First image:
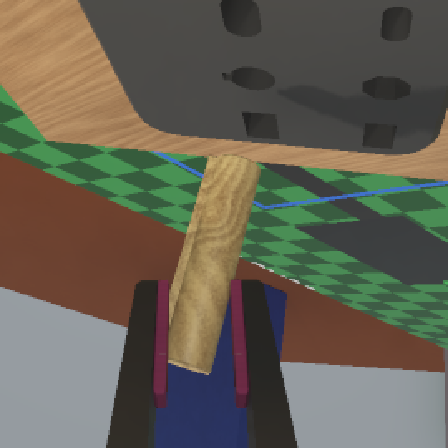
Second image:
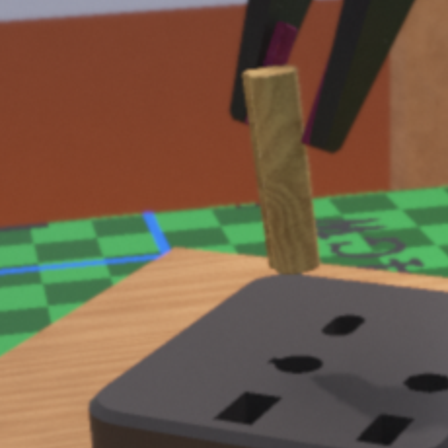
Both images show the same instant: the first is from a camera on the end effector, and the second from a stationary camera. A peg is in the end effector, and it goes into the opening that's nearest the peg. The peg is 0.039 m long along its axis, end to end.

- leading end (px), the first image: (238, 163)
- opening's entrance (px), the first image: (252, 78)
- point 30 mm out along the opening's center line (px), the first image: (233, 211)
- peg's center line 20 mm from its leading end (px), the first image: (213, 260)
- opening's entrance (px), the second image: (298, 364)
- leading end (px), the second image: (297, 268)
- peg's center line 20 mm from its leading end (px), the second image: (284, 169)
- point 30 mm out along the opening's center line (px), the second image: (294, 222)
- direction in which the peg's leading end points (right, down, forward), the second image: [0.13, 0.91, 0.40]
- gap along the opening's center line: 20 mm
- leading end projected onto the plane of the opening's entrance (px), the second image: (300, 362)
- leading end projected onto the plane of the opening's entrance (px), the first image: (251, 76)
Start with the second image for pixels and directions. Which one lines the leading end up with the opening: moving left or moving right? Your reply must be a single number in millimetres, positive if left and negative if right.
0
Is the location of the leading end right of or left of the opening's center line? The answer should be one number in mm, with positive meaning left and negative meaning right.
0
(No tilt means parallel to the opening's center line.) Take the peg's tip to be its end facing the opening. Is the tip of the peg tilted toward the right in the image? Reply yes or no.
yes
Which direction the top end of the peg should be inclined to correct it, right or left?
It should be inclined to the right.
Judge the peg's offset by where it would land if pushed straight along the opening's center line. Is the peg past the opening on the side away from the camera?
Yes
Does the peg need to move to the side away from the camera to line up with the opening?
No
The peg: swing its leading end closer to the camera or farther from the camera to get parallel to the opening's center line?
farther
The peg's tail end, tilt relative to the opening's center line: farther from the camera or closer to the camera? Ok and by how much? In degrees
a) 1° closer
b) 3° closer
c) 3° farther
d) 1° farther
c
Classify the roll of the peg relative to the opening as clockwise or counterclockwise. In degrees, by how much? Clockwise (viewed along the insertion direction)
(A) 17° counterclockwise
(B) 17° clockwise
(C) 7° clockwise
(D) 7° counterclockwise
C
